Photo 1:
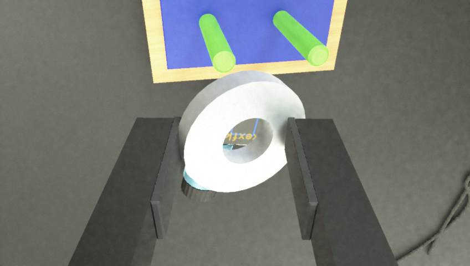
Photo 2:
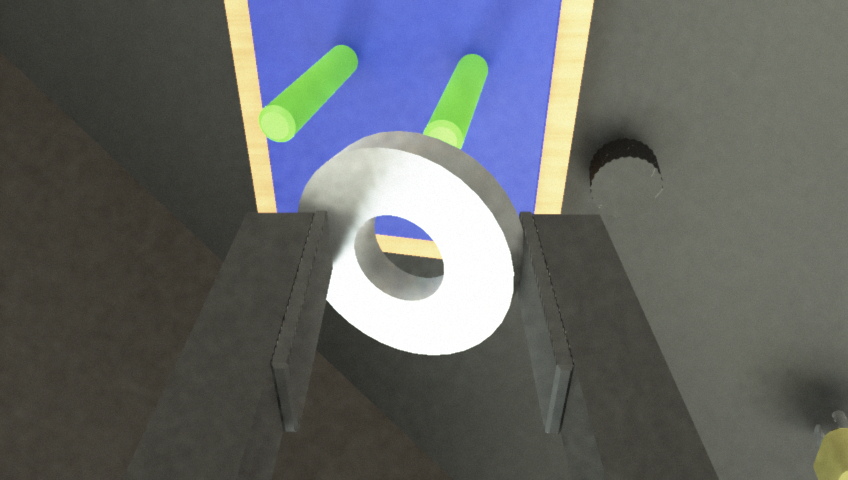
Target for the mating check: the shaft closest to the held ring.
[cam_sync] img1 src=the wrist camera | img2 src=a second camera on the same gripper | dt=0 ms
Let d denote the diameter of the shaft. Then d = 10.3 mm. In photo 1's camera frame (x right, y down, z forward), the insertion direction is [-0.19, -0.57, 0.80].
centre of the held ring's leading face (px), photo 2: (416, 237)

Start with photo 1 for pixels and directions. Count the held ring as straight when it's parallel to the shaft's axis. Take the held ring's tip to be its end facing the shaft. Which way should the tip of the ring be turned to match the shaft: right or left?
Right

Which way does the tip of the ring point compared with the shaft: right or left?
Left
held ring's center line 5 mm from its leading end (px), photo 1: (244, 136)
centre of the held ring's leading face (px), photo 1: (238, 128)
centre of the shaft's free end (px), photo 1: (224, 63)

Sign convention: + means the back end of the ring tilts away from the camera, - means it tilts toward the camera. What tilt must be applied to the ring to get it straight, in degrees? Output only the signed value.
-5

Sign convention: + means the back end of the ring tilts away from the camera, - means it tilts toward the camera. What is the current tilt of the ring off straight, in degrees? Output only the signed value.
+5
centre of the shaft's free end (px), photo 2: (441, 141)
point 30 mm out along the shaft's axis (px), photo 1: (238, 95)
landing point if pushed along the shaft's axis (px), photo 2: (456, 134)

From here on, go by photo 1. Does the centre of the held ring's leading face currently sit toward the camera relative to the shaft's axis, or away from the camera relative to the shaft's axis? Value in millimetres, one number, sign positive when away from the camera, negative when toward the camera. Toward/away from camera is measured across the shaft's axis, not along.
1

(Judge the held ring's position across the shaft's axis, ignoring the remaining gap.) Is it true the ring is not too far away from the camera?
No
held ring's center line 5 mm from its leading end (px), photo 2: (405, 251)
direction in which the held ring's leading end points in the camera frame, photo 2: [0.40, -0.48, 0.78]
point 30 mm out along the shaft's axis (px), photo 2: (417, 198)

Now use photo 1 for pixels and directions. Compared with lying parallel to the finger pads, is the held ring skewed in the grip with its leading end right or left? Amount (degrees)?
left, 23°
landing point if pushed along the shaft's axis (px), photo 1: (216, 68)

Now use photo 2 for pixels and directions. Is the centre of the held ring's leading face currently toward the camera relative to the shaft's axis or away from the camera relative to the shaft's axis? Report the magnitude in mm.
toward, 3 mm
